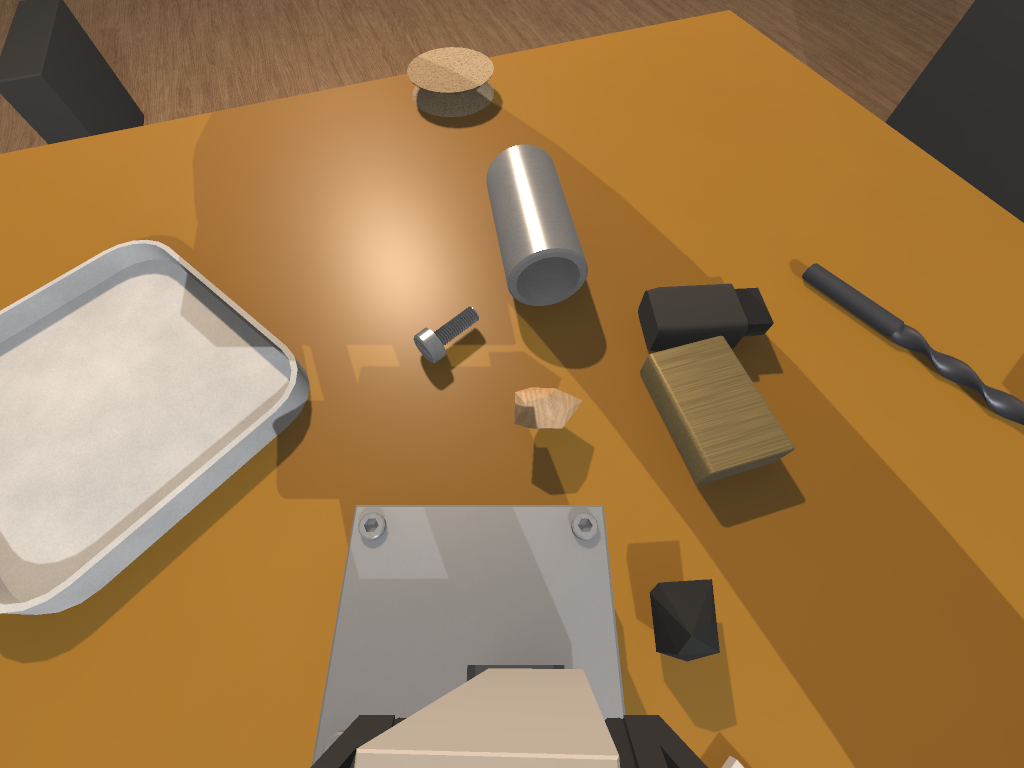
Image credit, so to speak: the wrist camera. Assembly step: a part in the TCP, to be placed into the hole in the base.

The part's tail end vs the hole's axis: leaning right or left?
left

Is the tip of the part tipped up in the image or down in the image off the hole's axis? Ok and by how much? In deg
up, 1.0°

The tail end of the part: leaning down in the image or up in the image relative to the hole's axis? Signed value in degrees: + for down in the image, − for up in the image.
1.0

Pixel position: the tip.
[535, 682]

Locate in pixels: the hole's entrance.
[515, 681]

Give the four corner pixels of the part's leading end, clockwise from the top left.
[488, 668], [582, 669], [584, 697], [488, 696]

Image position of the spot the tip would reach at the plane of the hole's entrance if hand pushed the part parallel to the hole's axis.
[535, 681]

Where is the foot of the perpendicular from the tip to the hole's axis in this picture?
[516, 683]

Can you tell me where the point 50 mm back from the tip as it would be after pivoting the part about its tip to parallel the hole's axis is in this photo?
[559, 727]
